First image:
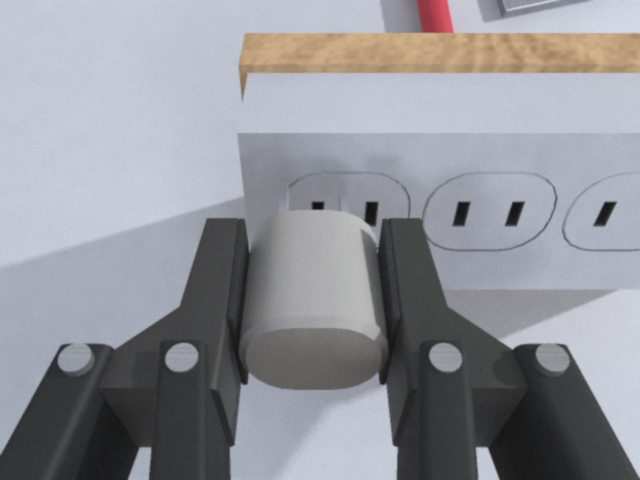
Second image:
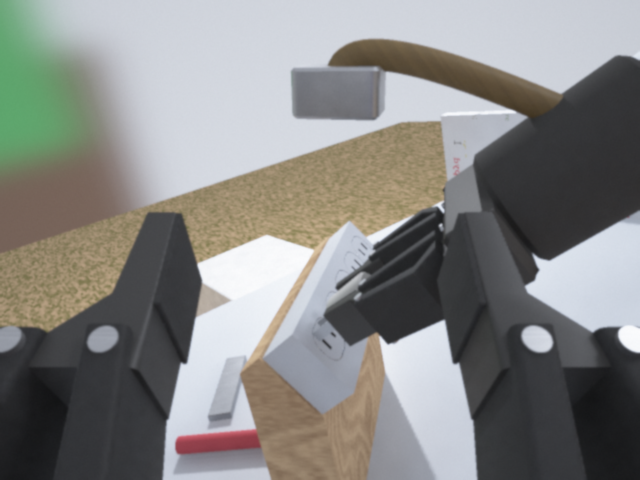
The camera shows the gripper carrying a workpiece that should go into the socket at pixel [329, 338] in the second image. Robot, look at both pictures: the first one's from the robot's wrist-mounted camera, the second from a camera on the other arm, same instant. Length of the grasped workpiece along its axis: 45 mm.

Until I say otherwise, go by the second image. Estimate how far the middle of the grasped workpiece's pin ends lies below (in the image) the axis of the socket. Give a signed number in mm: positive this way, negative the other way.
-7.1

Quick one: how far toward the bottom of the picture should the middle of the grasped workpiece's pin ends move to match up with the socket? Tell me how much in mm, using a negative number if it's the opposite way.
+7.1

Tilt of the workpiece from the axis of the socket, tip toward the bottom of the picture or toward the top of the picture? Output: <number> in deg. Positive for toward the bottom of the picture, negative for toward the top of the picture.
0

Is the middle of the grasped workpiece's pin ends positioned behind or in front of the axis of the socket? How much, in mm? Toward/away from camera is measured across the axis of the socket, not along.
in front, 9.8 mm

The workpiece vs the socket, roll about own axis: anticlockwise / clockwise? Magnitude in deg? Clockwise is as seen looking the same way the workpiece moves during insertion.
0°
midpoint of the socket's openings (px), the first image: [344, 214]
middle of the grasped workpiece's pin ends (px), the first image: [313, 189]
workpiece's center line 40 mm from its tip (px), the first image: [313, 336]
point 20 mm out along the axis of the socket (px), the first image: [348, 275]
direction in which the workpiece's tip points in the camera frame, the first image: [0.00, -0.70, 0.71]
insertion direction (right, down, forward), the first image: [0.00, -0.70, 0.71]
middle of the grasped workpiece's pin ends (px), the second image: [318, 331]
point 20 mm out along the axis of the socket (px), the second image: [352, 320]
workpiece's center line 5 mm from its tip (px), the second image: [324, 326]
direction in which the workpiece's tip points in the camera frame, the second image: [-0.67, 0.61, 0.43]
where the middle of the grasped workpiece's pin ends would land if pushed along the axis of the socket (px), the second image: [315, 334]
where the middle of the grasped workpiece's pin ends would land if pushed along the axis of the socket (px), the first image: [313, 181]

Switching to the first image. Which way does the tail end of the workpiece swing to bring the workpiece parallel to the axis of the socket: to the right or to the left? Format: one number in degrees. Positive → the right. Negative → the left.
0

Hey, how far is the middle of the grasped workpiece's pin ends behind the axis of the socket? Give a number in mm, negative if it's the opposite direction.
-10.0
